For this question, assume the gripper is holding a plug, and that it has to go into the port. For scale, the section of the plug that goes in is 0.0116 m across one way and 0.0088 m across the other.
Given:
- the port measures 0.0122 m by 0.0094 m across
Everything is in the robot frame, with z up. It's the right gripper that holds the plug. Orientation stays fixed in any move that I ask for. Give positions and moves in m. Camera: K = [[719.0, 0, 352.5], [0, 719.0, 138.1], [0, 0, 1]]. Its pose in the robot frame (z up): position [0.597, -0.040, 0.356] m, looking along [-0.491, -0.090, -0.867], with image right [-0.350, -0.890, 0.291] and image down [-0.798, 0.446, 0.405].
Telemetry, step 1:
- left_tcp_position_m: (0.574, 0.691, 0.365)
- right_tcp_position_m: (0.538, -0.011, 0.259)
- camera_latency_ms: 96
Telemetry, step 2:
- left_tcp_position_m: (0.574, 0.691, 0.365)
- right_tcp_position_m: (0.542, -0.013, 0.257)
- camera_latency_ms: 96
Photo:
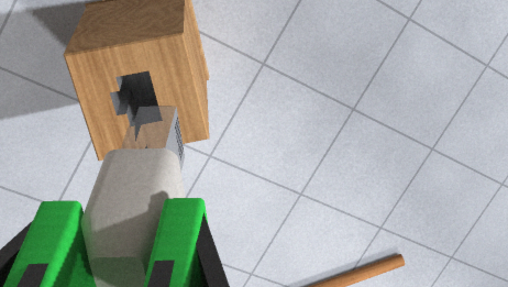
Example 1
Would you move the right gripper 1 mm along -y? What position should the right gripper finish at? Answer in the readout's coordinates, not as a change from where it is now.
(0.542, -0.014, 0.257)
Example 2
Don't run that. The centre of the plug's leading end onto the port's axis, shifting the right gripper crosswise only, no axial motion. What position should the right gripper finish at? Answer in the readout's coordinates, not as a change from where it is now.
(0.539, -0.005, 0.256)
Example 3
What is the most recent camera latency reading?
96 ms
